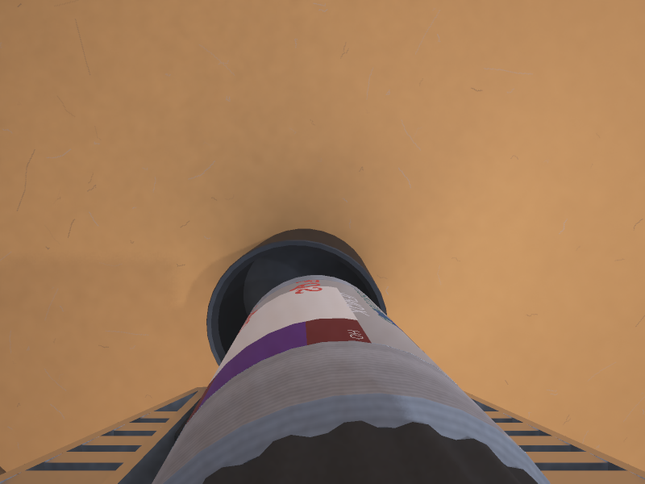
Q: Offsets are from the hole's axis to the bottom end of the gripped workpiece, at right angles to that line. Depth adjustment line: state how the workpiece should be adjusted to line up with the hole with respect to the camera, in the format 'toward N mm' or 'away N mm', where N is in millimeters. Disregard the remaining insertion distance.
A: toward 2.9 mm

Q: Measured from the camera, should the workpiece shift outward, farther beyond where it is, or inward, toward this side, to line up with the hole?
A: Inward

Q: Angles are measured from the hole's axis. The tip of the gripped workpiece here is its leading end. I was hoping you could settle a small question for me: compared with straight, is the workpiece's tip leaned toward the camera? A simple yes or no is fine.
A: No

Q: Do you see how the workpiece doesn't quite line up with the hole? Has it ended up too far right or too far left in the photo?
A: It's ended up too far right.

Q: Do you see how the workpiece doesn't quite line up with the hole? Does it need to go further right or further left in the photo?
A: It needs to go further left.

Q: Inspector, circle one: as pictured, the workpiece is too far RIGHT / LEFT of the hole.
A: Right

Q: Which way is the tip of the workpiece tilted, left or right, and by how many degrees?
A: Left, 5 degrees

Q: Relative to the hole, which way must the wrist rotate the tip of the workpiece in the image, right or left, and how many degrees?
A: Right, 5 degrees
